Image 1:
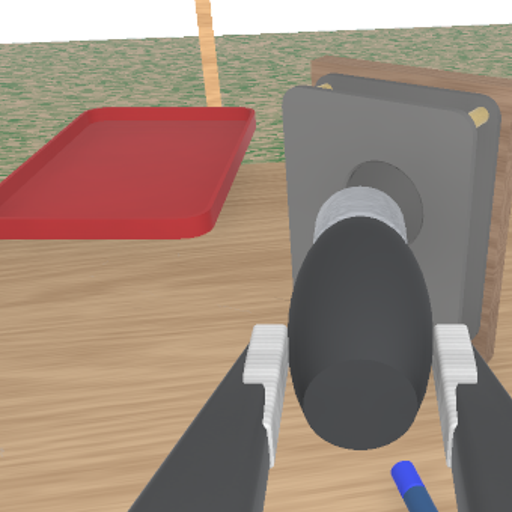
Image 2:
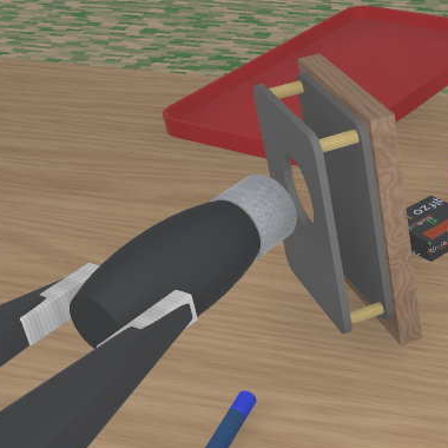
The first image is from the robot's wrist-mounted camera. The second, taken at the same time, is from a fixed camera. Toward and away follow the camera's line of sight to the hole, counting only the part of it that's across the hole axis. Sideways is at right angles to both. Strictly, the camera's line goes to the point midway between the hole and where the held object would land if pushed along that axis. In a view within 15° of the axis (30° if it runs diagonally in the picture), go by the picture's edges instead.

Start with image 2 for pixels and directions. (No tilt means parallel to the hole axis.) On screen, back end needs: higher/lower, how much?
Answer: Higher, 14°
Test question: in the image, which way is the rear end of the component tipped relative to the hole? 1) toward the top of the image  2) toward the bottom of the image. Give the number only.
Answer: 2
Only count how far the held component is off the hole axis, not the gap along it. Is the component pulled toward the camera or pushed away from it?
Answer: pushed
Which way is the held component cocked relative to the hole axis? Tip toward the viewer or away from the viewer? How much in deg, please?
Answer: Away, 28°
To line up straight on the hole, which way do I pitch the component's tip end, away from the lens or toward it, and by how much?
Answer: Toward the lens, 28°
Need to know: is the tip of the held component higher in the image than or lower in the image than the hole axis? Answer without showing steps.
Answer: Lower
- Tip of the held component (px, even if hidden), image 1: [360, 227]
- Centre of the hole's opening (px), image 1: [381, 207]
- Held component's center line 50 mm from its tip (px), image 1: [360, 307]
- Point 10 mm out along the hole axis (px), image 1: [365, 218]
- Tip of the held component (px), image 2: [269, 205]
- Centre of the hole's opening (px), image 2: [298, 191]
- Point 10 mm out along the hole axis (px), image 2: [274, 198]
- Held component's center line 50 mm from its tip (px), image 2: [180, 267]
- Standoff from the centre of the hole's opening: 12.1 mm
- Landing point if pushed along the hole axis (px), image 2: [298, 196]
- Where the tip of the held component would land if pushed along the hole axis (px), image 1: [379, 213]
